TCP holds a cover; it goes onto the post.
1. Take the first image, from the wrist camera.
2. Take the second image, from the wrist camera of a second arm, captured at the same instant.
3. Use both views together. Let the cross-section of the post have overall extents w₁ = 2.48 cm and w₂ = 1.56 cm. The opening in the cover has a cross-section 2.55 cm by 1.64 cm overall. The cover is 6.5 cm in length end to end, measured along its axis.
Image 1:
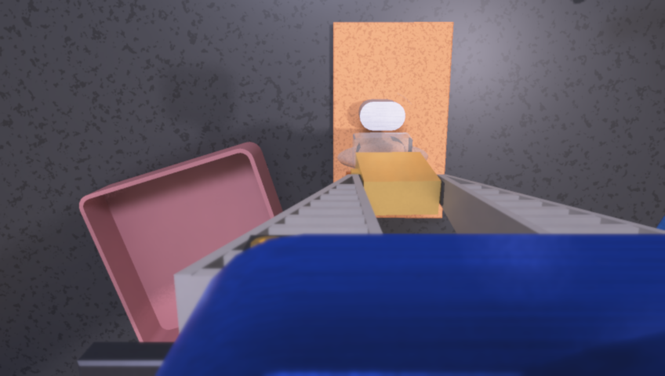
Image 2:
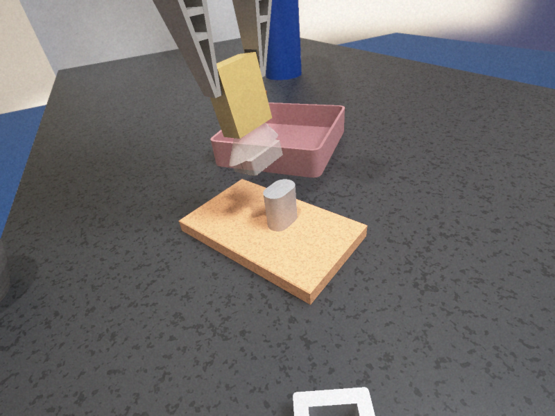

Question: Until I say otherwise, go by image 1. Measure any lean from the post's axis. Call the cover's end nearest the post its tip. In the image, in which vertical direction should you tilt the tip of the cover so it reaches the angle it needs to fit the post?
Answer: Down

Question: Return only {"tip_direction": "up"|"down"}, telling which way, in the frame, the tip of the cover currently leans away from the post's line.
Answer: {"tip_direction": "up"}

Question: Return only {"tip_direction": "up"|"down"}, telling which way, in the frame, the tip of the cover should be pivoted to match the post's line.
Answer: {"tip_direction": "down"}

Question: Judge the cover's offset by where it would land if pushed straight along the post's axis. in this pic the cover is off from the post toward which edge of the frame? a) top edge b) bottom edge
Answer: b

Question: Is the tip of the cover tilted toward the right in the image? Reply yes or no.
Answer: no

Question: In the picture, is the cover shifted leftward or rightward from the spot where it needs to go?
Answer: It's shifted leftward.

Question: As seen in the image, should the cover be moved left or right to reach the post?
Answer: Right

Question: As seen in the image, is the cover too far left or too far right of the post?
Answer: Too far left
